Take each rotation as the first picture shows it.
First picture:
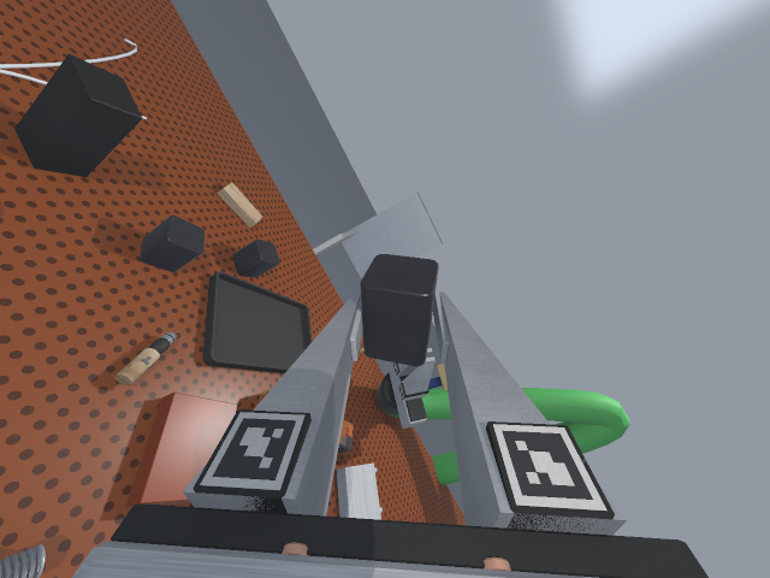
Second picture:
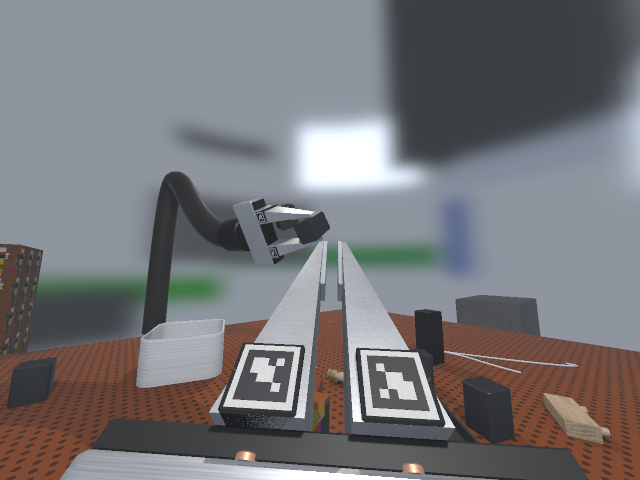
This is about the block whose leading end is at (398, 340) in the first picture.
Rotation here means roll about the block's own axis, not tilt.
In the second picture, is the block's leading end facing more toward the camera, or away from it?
Toward
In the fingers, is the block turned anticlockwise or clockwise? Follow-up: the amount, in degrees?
Clockwise, 10°
